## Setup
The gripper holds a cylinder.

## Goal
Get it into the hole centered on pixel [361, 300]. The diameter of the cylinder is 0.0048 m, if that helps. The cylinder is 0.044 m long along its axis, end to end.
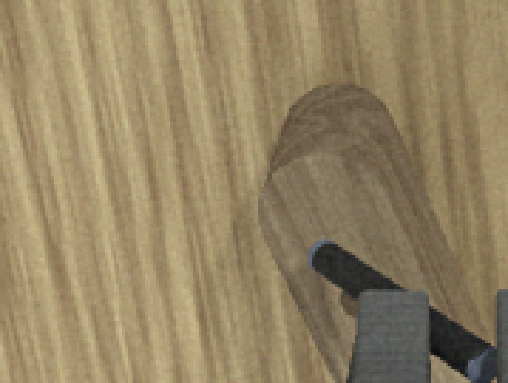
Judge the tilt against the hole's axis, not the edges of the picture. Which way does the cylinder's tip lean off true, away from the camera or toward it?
Away
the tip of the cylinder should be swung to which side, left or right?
right
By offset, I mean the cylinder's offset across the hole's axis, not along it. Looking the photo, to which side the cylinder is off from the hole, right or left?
Left
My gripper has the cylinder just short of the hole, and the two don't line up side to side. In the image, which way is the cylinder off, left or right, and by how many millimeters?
Left, 6.6 mm
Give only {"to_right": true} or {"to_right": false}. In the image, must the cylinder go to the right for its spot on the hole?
{"to_right": true}
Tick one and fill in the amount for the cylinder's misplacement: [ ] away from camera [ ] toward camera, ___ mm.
Toward camera, 9.7 mm
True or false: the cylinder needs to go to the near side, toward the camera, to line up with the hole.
False
